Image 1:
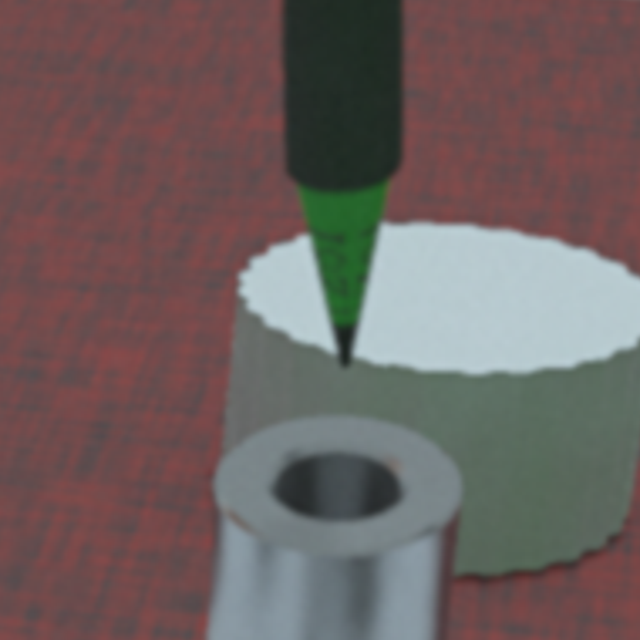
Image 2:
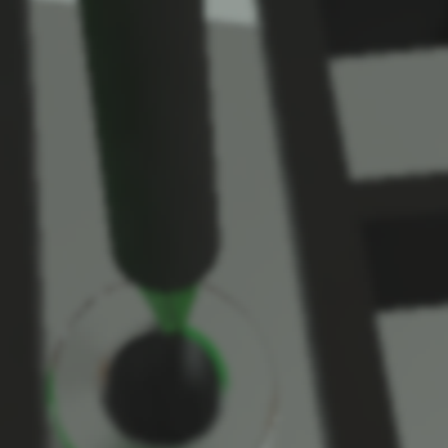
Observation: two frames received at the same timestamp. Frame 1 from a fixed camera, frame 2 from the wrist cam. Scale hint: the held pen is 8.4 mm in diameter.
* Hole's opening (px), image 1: (337, 481)
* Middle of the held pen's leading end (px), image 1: (345, 365)
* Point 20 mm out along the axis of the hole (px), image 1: (353, 260)
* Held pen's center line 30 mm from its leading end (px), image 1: (342, 21)
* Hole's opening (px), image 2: (163, 384)
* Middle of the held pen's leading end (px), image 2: (175, 340)
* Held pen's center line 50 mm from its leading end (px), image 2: (145, 39)
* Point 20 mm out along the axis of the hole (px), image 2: (169, 297)
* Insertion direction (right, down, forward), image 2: [0.01, 0.59, 0.81]
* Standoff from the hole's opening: 10 mm
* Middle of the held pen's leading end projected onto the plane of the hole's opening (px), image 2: (171, 383)
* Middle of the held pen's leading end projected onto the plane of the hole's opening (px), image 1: (337, 475)
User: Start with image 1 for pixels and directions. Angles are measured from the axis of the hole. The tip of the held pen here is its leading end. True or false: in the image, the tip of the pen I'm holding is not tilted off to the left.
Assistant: True
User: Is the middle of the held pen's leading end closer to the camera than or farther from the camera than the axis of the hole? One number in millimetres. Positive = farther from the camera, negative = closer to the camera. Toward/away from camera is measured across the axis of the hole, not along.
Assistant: 1
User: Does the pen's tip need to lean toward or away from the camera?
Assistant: It needs to lean toward the camera.
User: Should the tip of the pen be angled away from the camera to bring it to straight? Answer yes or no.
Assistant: no
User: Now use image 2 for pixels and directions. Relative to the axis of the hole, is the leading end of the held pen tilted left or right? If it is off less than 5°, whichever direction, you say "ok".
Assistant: ok
